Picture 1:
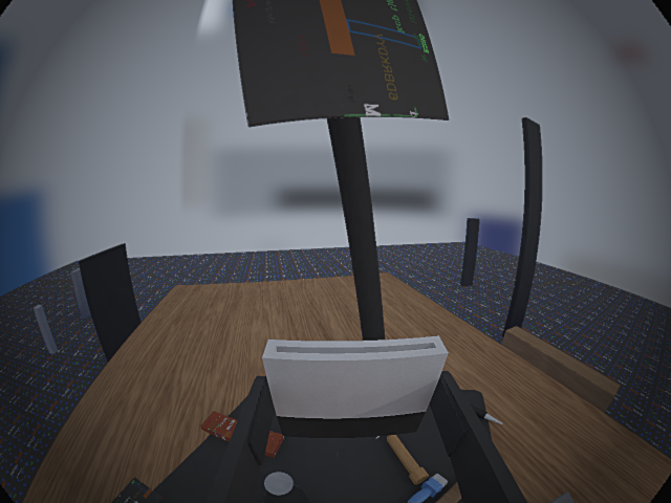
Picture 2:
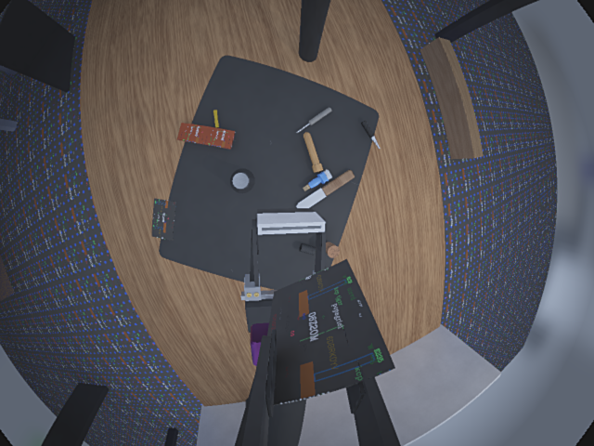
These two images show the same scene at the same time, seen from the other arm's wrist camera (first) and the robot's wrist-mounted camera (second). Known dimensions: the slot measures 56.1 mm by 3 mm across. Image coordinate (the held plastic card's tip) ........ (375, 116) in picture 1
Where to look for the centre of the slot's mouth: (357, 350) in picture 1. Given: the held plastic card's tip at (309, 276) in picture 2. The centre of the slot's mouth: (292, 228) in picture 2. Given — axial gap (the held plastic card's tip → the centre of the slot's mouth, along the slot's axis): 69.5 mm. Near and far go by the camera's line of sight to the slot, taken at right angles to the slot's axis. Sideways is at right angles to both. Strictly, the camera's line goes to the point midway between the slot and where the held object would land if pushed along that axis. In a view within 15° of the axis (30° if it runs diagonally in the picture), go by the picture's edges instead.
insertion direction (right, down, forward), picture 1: [0.00, 0.94, 0.33]
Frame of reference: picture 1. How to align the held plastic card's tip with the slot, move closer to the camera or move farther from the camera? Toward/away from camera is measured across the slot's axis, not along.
farther
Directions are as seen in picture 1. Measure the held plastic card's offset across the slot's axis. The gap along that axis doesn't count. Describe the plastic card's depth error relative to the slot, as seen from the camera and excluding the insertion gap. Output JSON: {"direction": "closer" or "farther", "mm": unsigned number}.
{"direction": "closer", "mm": 9.3}
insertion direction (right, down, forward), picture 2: [-0.17, -0.30, 0.94]
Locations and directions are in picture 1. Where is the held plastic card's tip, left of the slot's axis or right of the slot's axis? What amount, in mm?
2.1 mm right
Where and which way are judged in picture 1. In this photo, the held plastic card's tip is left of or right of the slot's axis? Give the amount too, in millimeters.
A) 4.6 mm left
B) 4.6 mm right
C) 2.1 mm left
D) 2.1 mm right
D
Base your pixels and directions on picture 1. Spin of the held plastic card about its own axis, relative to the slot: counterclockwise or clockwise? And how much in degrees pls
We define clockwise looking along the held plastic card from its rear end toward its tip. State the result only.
29 degrees counterclockwise
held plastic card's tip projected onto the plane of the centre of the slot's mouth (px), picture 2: (292, 237)
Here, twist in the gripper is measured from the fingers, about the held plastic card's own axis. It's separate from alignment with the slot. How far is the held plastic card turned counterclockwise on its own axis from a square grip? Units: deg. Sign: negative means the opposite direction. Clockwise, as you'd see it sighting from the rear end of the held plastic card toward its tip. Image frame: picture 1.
29
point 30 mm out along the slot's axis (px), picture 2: (298, 240)
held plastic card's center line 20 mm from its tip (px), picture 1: (358, 38)
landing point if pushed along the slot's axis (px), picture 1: (362, 370)
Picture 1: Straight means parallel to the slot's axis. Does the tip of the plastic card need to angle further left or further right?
Further left
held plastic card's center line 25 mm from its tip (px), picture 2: (312, 298)
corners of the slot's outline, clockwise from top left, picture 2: (261, 227), (321, 225), (321, 228), (261, 230)
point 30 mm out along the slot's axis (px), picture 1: (362, 269)
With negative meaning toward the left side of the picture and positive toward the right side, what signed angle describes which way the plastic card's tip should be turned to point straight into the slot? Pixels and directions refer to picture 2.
-9°
